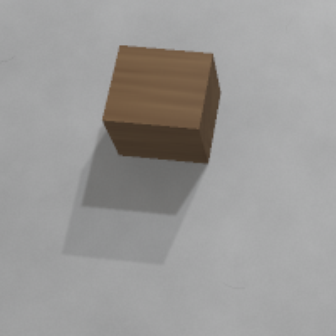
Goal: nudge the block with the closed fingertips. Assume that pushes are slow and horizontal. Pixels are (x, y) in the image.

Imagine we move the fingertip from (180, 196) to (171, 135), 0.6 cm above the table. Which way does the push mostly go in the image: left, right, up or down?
up

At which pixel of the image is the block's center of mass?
(164, 105)

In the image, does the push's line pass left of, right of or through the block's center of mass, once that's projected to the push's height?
Through it

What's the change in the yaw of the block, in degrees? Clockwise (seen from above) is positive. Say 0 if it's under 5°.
0
